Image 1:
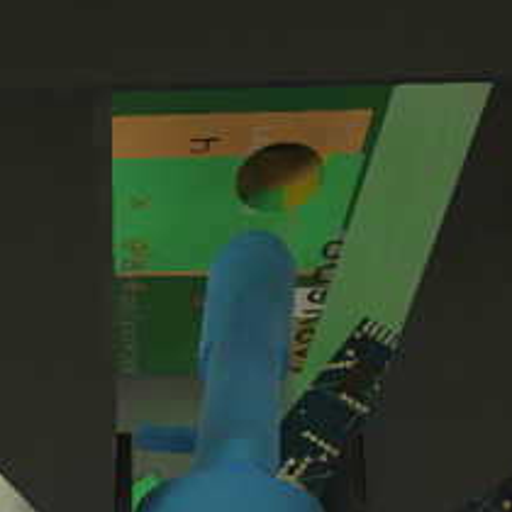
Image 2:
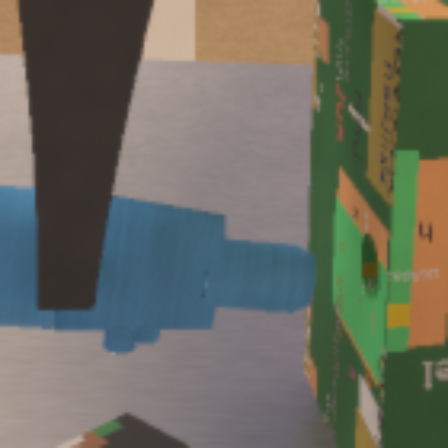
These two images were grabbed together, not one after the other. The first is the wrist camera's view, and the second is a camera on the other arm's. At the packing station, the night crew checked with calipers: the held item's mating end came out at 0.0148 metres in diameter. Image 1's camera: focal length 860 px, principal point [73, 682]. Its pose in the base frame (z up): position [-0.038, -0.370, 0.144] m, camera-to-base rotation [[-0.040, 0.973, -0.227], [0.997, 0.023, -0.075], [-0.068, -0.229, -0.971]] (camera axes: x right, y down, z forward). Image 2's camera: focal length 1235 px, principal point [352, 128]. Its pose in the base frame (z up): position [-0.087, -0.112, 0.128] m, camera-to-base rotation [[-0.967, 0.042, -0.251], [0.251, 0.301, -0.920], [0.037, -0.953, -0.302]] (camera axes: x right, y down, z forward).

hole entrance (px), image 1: [279, 178]
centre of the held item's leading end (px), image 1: [253, 256]
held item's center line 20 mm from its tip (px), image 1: [245, 349]
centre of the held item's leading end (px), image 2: [310, 280]
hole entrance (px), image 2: [369, 267]
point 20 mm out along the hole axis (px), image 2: [279, 274]
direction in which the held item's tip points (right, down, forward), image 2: [0.97, 0.10, 0.20]
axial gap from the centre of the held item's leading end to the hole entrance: 12 mm
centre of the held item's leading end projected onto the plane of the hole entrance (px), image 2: [364, 276]
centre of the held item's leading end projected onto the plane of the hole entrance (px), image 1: [253, 196]
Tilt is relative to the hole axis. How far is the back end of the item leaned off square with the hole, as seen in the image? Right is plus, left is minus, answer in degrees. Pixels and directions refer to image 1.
-4°
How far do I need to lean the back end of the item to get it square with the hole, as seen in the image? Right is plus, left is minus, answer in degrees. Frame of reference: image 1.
4°
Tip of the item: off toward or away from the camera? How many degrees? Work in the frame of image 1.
Away, 8°
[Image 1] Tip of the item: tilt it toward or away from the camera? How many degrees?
Toward, 8°
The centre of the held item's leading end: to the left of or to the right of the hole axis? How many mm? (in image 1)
4 mm left
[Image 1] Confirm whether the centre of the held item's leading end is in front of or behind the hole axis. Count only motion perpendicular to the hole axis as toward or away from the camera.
behind
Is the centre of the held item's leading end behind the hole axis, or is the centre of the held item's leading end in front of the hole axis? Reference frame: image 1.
behind
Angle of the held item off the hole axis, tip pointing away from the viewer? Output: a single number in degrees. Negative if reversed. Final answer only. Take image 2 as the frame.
-2
